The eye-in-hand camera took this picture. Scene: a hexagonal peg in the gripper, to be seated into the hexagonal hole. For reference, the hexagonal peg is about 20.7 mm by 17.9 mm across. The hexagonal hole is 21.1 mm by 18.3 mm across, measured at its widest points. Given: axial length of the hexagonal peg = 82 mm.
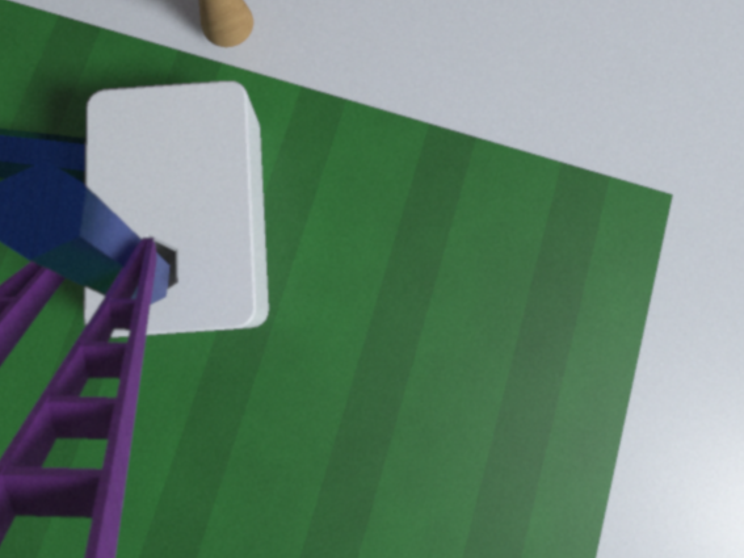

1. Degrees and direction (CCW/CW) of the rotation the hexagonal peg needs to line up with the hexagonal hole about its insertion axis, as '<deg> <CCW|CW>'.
5 CCW

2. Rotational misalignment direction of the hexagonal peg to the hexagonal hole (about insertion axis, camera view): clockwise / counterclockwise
clockwise

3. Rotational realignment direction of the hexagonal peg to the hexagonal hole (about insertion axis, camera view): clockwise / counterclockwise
counterclockwise

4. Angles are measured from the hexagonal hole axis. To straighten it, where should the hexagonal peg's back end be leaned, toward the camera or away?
It should be leaned away from the camera.

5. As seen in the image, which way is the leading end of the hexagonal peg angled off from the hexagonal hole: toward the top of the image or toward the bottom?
bottom

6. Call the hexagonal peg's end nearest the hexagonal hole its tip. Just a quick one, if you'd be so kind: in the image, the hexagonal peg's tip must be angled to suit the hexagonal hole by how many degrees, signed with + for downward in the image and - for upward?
-7°

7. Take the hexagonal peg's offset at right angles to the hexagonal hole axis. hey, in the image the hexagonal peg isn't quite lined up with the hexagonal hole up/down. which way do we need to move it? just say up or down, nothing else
up

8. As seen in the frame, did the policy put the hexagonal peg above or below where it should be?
Below

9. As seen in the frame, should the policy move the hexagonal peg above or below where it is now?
Above
